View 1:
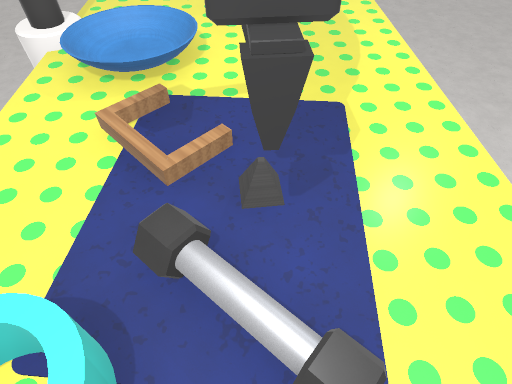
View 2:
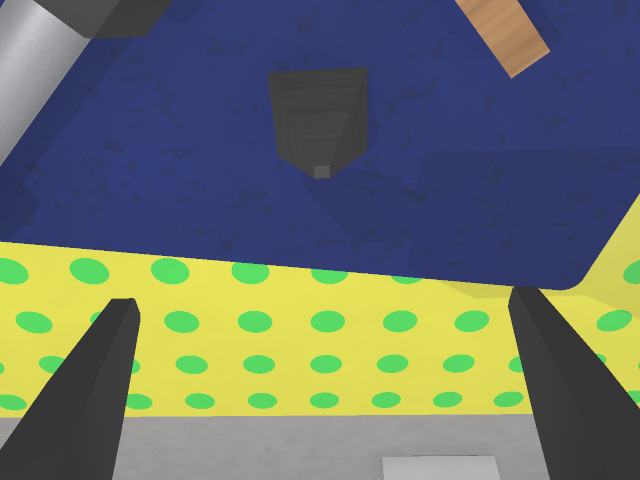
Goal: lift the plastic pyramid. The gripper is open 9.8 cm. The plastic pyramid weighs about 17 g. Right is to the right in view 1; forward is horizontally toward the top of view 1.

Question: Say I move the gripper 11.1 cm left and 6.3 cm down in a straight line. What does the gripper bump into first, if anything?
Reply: Nothing
